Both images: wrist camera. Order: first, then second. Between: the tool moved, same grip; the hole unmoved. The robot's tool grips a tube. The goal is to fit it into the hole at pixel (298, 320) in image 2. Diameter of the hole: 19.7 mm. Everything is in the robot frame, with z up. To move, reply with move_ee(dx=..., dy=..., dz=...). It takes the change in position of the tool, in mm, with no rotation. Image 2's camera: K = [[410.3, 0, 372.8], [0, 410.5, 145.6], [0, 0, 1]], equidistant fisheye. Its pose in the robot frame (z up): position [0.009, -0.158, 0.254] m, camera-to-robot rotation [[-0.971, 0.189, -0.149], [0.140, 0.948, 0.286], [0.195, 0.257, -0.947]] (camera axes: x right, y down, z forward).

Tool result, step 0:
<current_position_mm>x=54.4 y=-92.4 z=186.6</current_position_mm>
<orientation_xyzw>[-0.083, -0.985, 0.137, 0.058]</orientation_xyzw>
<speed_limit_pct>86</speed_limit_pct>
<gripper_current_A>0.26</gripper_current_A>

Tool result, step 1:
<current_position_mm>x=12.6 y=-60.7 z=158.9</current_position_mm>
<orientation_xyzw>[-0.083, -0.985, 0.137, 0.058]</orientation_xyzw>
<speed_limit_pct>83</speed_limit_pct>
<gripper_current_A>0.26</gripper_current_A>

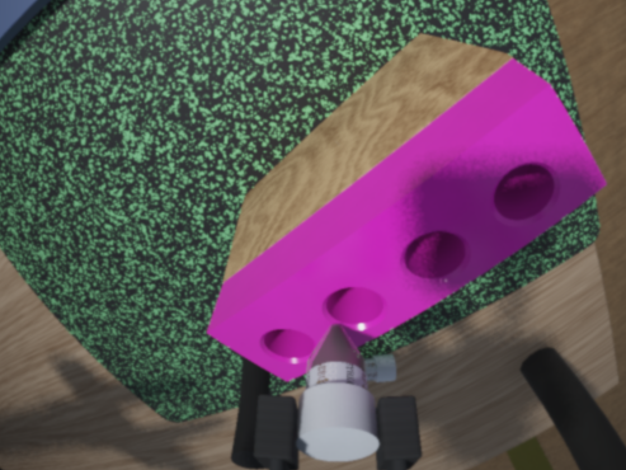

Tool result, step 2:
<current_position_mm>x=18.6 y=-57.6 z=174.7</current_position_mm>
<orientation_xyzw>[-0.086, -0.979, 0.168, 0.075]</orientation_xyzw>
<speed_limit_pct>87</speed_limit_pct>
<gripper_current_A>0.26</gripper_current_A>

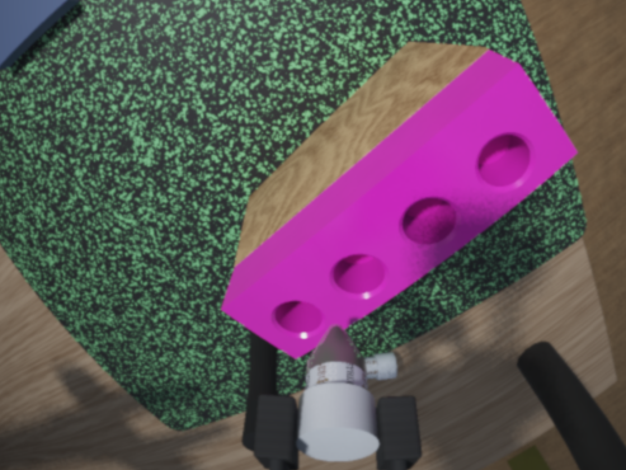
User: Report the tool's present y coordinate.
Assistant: -57.6
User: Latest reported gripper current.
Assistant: 0.26 A
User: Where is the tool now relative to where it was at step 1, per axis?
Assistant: x=6.0 y=3.1 z=15.8
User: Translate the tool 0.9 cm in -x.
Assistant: move_ee(dx=-9.0, dy=0.0, dz=0.0)
